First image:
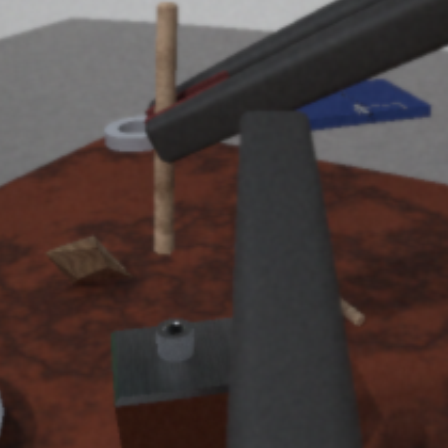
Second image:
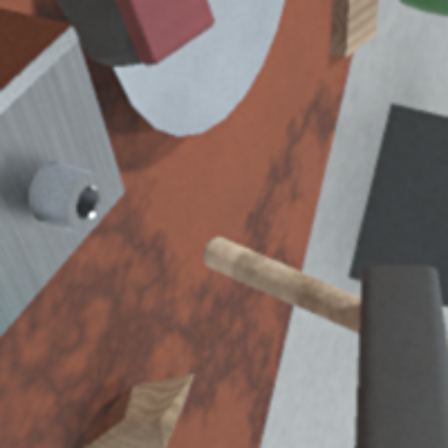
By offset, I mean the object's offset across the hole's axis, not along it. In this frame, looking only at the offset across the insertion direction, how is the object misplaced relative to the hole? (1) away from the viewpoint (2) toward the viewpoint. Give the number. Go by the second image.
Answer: 1
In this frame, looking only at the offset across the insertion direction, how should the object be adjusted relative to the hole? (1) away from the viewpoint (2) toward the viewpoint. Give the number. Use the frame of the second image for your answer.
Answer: 2
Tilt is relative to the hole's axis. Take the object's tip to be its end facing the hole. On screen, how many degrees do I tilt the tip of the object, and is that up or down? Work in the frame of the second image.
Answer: 6°, down
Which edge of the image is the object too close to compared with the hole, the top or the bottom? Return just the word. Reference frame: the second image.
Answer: bottom
